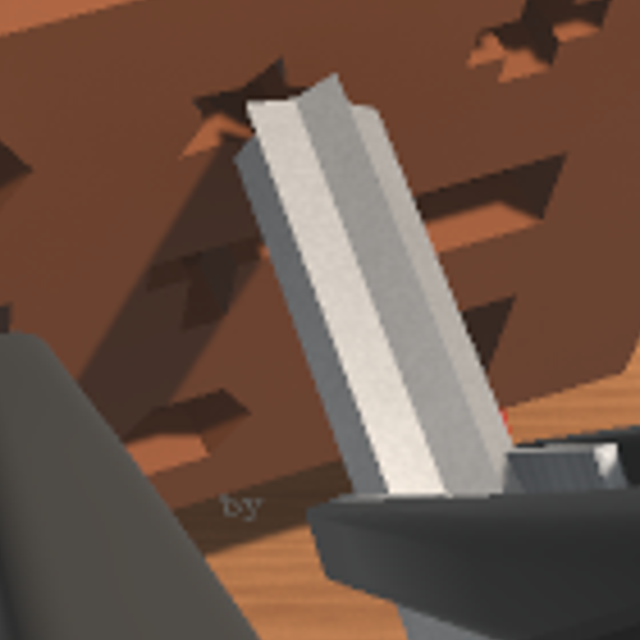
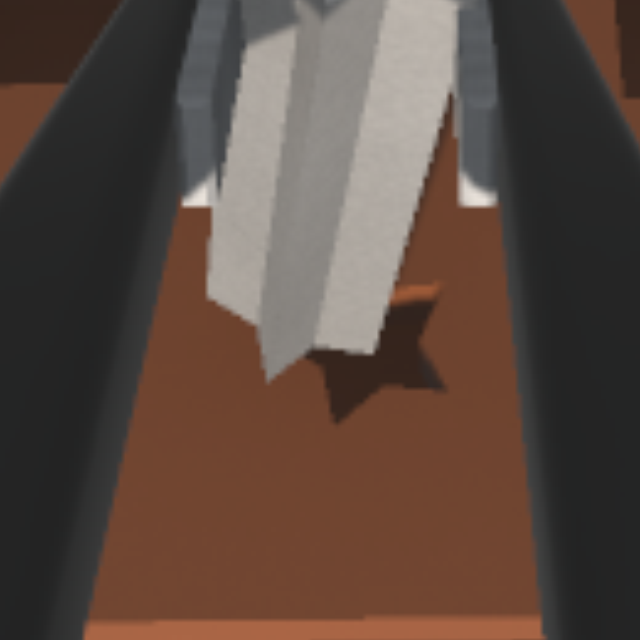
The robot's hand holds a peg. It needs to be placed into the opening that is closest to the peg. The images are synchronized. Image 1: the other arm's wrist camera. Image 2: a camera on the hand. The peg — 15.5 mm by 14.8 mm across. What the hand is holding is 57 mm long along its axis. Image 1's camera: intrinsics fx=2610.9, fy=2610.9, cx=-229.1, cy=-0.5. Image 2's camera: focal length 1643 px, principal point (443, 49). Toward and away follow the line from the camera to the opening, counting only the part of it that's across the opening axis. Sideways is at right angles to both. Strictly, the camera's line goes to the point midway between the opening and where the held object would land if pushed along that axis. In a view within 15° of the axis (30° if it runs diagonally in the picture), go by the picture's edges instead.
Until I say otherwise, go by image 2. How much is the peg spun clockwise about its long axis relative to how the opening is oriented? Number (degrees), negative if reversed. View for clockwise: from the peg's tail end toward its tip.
0
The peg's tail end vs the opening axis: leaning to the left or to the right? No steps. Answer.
Right
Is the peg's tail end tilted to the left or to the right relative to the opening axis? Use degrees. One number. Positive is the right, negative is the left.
7
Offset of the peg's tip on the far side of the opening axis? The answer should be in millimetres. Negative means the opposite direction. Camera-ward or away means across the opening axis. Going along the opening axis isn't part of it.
4
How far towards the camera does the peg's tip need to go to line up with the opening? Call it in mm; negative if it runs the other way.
4
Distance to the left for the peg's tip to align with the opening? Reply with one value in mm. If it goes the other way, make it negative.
-6
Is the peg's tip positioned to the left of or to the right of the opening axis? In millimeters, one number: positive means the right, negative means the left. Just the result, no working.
-6
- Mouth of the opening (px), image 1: (248, 111)
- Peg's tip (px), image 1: (301, 121)
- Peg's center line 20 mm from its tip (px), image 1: (362, 280)
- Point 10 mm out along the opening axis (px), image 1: (289, 186)
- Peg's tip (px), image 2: (299, 300)
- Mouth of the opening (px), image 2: (366, 336)
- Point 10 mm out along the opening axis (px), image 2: (364, 288)
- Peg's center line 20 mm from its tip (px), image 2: (318, 194)
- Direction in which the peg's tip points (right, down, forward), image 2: [-0.15, 0.54, 0.83]
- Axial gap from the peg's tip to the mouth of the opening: 1 mm
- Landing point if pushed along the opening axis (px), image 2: (300, 305)
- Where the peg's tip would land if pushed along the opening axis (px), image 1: (297, 114)
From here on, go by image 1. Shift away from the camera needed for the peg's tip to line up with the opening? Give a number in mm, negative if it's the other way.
-5
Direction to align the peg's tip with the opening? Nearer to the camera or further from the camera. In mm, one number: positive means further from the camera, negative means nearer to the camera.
-5
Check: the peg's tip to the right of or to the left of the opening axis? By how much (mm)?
Right, 4 mm
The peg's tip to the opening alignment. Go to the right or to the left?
Left
